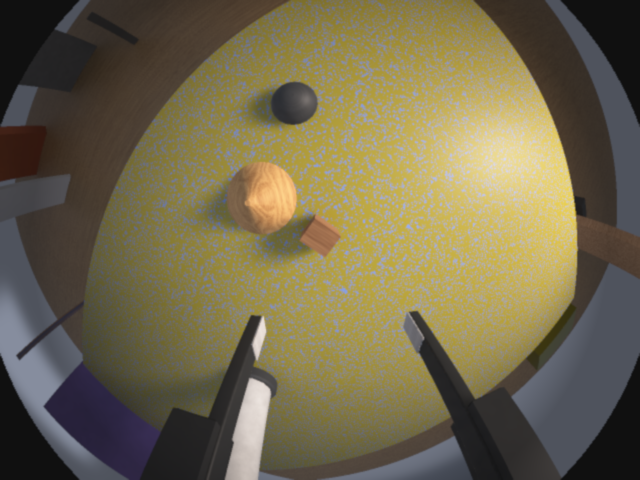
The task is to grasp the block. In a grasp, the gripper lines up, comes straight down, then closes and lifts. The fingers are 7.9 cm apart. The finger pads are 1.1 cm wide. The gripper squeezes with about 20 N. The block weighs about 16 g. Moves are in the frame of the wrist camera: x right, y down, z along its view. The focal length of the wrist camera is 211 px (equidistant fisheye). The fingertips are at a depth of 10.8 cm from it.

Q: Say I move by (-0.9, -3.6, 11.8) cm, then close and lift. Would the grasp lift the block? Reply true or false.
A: false

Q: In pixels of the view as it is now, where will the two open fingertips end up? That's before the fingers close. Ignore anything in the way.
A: (283, 249) and (356, 248)
